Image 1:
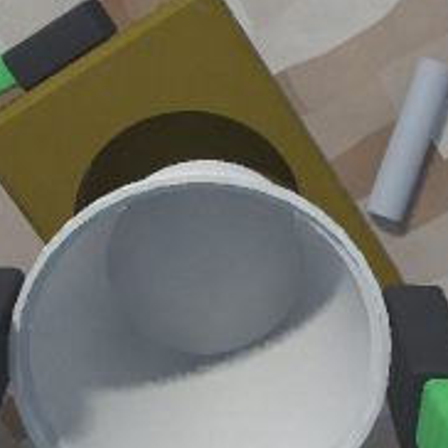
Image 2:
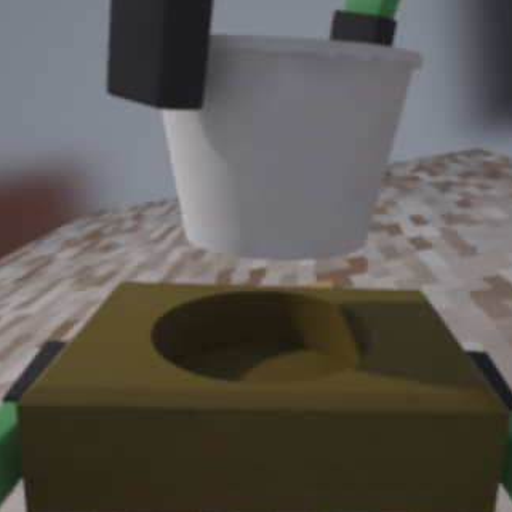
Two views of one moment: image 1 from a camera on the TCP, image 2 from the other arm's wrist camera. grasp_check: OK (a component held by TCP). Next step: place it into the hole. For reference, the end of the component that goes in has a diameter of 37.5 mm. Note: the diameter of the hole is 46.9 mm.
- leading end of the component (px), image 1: (206, 260)
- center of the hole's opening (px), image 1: (189, 223)
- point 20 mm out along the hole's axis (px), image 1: (185, 259)
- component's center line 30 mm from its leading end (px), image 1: (203, 336)
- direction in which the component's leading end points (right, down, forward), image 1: [-0.06, -0.18, 0.98]
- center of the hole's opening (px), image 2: (263, 328)
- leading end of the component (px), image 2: (277, 234)
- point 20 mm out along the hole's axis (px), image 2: (266, 238)
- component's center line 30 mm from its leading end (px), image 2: (283, 87)
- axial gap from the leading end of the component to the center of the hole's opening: 20.0 mm
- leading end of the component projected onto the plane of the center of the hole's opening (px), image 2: (274, 323)
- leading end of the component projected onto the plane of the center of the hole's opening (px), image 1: (208, 223)
